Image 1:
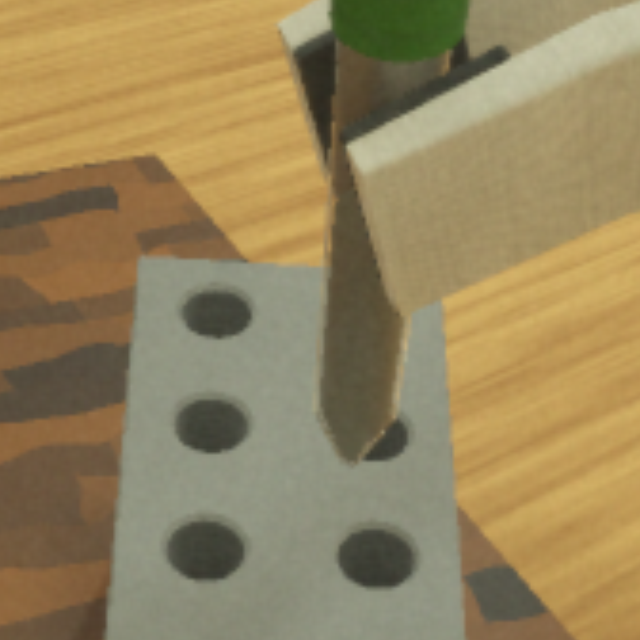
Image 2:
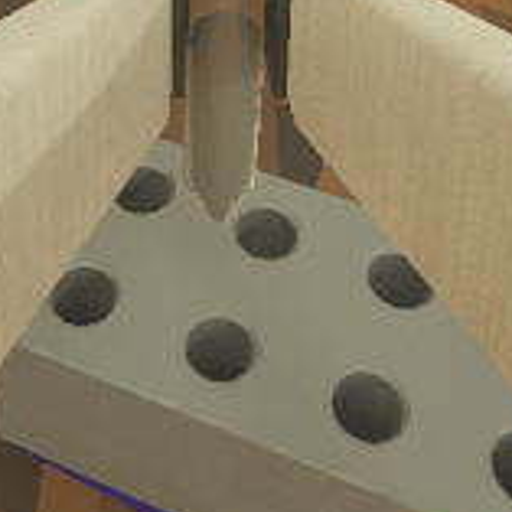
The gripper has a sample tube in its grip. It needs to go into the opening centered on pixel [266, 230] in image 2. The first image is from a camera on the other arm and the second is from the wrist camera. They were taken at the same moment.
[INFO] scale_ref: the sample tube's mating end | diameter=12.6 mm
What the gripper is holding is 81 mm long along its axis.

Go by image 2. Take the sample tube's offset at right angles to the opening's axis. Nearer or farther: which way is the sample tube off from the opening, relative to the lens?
Nearer

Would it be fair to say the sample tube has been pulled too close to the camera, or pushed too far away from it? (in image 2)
pulled

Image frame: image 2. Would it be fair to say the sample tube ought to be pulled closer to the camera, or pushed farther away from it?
pushed

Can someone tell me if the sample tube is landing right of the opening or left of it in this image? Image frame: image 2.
It's landing left of it.

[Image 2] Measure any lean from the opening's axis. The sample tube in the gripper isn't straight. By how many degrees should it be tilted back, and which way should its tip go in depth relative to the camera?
3°, tip away from the camera

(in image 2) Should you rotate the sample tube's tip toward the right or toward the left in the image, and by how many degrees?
Toward the left, 3°
